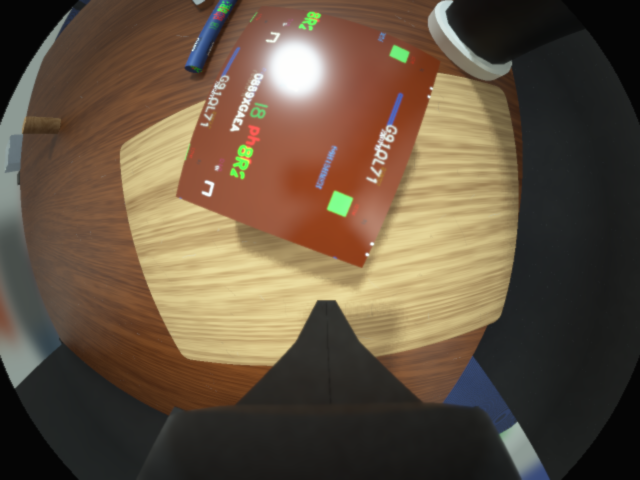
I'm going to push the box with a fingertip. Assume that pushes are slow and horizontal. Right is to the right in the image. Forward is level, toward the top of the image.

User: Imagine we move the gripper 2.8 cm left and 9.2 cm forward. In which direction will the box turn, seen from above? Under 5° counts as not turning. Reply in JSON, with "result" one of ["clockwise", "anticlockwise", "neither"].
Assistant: {"result": "clockwise"}
